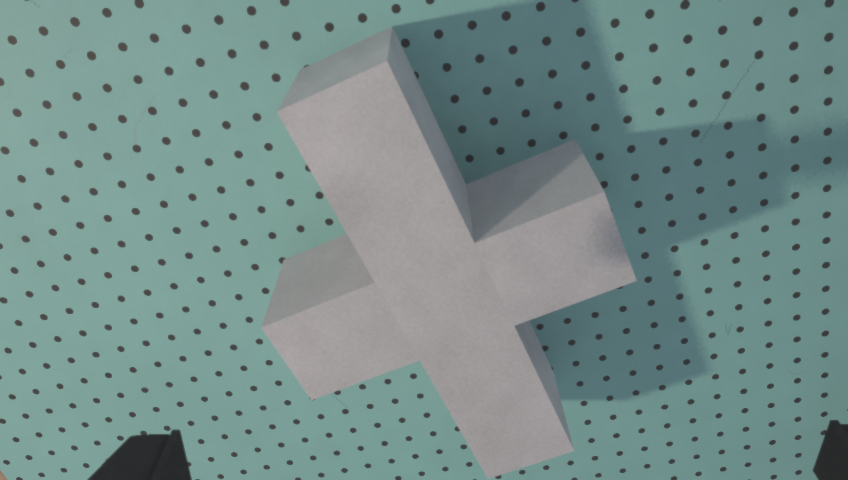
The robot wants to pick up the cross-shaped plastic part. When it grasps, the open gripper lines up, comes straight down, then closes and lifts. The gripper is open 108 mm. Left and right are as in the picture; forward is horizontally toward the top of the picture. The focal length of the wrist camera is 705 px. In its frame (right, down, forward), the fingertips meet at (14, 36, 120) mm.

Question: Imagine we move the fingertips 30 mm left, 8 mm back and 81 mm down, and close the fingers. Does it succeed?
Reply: No
